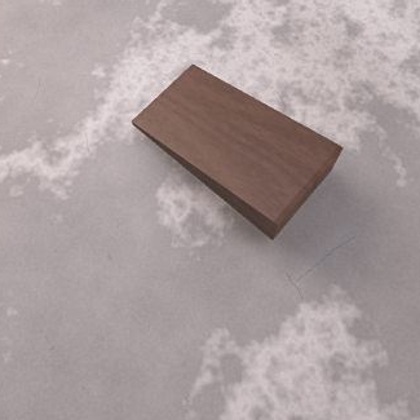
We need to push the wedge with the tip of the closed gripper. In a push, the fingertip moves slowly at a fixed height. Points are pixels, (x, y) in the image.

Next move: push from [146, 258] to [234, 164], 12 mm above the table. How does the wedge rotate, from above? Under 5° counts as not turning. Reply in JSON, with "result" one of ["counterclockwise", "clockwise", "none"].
{"result": "none"}
